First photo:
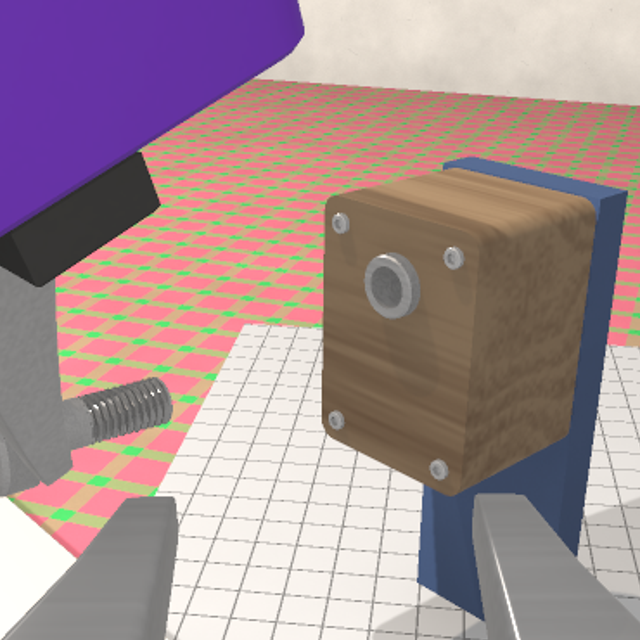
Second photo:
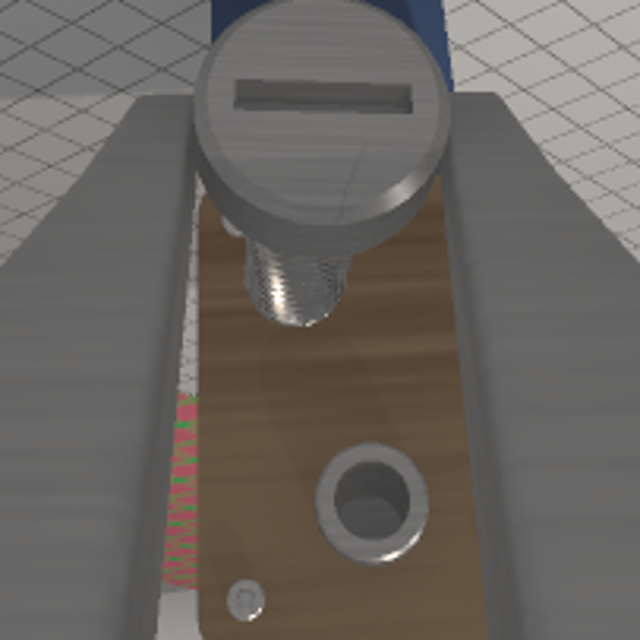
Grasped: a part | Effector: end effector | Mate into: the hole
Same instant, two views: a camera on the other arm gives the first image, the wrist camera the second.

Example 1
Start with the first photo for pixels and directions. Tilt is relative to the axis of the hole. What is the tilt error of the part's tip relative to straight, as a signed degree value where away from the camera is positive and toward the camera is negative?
-3.0°

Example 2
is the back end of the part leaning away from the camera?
yes

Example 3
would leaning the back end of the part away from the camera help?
no

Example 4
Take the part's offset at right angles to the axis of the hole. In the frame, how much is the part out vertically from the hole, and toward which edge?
6.3 mm, toward the bottom edge

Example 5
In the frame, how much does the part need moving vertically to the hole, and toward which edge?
6.3 mm, toward the top edge

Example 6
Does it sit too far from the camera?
No.

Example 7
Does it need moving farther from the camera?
Yes.

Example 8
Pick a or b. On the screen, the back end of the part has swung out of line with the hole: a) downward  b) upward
b
